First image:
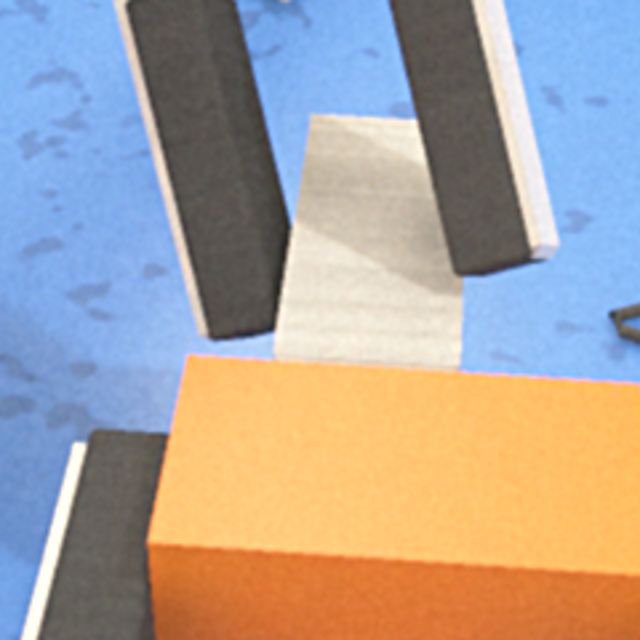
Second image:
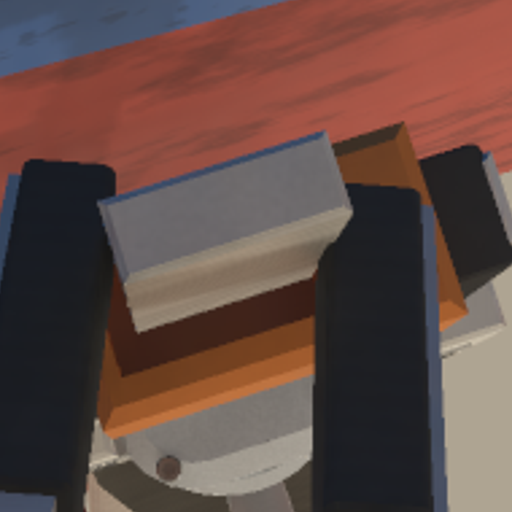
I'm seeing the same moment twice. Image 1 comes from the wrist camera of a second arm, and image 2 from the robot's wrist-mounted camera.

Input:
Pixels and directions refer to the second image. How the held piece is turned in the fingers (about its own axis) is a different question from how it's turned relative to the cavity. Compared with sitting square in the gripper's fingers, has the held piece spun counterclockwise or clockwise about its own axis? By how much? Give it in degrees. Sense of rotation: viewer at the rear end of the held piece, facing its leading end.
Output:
22.2° counterclockwise
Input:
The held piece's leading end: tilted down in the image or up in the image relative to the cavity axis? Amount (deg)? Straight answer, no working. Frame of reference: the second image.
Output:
0.5° up
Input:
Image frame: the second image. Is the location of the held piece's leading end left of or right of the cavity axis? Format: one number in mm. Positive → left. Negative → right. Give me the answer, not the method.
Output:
-0.2
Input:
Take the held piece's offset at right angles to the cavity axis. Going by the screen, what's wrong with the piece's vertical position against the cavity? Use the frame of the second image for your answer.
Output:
It's high
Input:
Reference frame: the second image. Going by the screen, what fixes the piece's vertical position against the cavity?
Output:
Bring it lower
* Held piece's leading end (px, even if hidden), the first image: (364, 390)
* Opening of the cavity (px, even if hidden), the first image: (355, 440)
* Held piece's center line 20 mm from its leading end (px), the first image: (376, 276)
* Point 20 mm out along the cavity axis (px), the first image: (367, 320)
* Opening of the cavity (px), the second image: (210, 289)
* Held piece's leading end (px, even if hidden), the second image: (213, 273)
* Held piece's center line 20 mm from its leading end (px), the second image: (218, 250)
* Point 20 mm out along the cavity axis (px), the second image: (213, 266)
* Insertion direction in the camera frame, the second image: [-0.03, 0.09, 1.00]
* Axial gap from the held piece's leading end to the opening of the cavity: 8.8 mm
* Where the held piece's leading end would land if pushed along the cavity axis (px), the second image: (212, 283)
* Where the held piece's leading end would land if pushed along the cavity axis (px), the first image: (359, 445)
